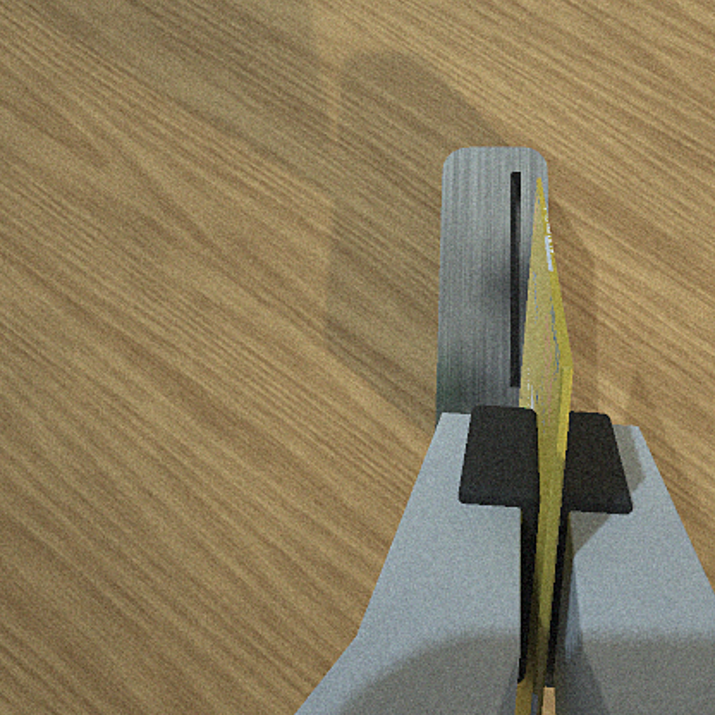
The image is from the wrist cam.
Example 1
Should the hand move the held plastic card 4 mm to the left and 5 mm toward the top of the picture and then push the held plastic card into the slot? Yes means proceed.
No. Swing the held plastic card's rear end 19.1° toward the top of the picture, pivoting on its leading end. Roll it 4.6° anticlockwise, as seen from its rear end. Then make that move, and push it straight in.

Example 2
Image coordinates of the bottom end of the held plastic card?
(529, 299)

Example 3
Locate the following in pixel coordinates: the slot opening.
(515, 275)

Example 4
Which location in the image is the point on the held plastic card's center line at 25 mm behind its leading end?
(530, 349)

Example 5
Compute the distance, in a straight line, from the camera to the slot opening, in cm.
16.2 cm

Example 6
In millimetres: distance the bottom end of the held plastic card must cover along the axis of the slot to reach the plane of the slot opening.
Can't tell exactly from nearly end-on: roughly 19 to 36 mm. A look from the side would settle it.

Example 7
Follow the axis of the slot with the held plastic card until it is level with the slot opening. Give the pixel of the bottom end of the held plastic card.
(531, 296)
